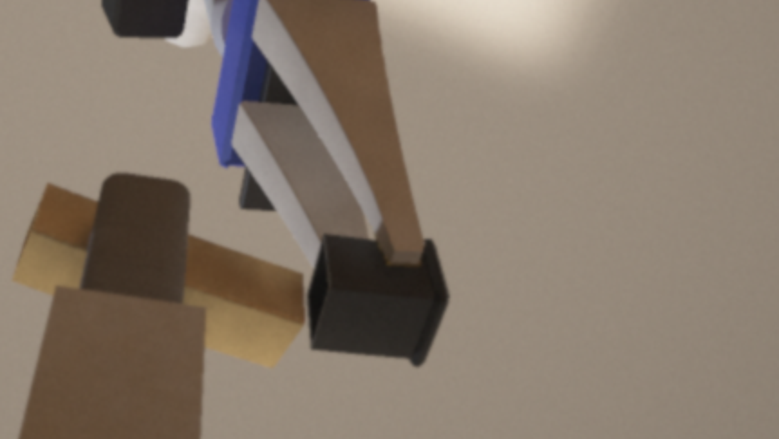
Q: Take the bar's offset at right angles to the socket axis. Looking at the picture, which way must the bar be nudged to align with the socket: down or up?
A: Up

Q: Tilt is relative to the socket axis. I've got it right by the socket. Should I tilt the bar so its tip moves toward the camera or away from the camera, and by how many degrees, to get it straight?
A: Tip toward the camera, 10°

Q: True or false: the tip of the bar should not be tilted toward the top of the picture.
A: False

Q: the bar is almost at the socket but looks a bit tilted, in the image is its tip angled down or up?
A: its tip is angled down.
